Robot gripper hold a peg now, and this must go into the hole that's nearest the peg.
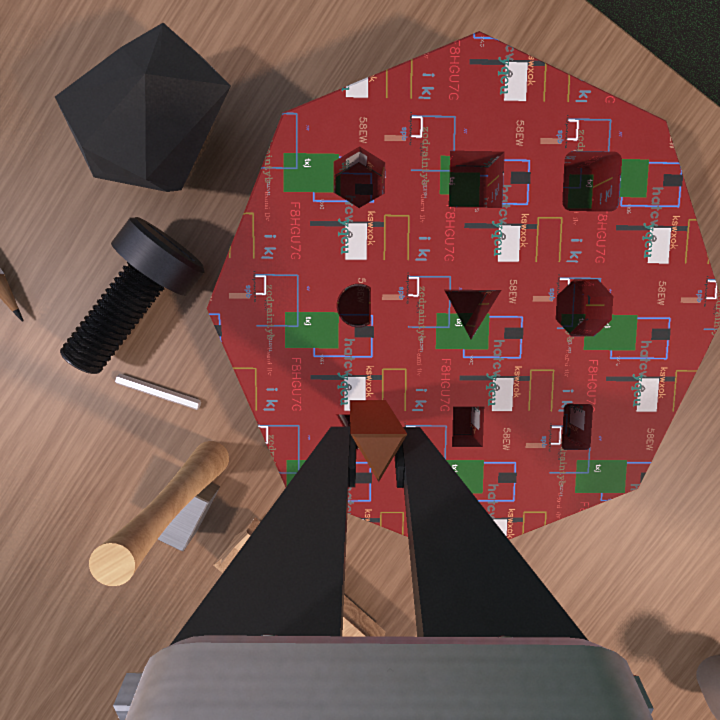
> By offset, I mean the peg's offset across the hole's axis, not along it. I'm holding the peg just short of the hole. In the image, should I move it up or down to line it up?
down
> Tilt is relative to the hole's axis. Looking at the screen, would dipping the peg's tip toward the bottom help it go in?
No
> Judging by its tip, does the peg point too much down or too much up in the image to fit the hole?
down
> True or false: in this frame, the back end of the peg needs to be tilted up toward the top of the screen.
False
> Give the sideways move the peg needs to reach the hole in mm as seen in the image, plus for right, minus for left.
-3.9 mm
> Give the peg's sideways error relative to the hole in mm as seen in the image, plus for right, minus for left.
+3.9 mm
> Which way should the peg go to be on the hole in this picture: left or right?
left
